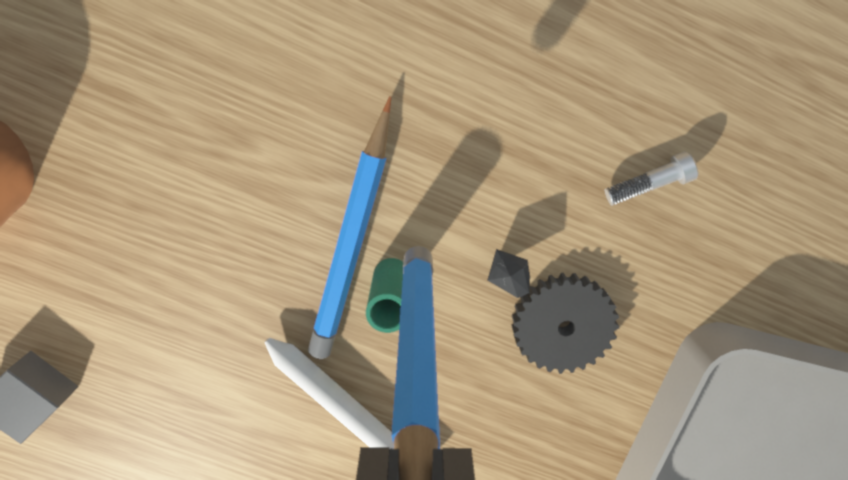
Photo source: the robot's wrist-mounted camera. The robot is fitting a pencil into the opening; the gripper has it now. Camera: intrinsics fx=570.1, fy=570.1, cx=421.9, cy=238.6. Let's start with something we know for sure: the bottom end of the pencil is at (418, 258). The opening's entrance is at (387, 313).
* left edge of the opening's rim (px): (370, 312)
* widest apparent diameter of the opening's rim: 33 px
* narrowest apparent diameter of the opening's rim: 29 px
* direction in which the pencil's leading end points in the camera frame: [0.00, -0.34, 0.94]
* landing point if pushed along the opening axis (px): (418, 249)
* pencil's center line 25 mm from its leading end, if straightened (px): (417, 288)
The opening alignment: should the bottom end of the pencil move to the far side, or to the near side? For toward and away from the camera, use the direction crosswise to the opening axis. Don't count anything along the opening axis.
far side
